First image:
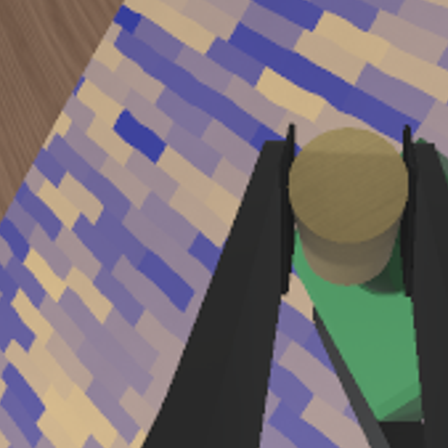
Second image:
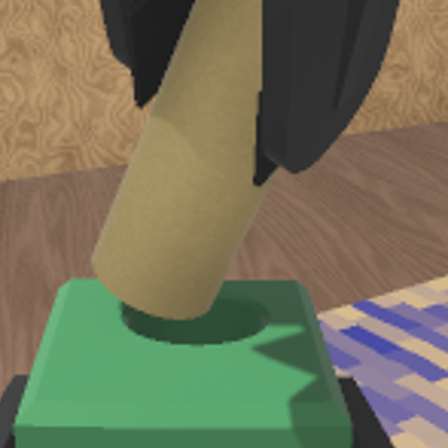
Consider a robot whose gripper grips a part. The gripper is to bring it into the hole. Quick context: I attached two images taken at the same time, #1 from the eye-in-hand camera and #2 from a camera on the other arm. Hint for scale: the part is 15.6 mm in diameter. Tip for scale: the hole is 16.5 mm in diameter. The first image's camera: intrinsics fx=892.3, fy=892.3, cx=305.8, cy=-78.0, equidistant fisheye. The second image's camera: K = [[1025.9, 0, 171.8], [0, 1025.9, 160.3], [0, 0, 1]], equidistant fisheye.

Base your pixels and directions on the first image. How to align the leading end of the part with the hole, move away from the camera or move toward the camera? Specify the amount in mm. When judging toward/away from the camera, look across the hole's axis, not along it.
Toward, 6.0 mm
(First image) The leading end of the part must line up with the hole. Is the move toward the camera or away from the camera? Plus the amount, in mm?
Toward, 6.0 mm
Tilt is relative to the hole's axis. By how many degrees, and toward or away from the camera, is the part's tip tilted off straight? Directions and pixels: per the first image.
23 degrees, away from the camera.
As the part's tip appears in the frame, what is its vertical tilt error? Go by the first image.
Tip tilted down
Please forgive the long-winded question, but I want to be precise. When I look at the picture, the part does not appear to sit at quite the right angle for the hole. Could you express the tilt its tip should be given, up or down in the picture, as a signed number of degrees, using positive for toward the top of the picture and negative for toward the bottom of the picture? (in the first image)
+10°
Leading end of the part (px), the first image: (347, 241)
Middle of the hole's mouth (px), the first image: (389, 246)
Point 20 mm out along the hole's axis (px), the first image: (339, 222)
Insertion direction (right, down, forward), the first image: [0.46, 0.48, 0.75]
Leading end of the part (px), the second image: (153, 276)
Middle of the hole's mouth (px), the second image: (196, 315)
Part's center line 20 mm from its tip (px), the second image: (215, 137)
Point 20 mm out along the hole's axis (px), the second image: (196, 149)
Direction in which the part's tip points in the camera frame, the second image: [-0.35, 0.83, 0.43]
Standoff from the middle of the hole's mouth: 3.5 mm
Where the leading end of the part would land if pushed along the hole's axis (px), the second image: (153, 303)
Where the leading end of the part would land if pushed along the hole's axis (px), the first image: (355, 245)
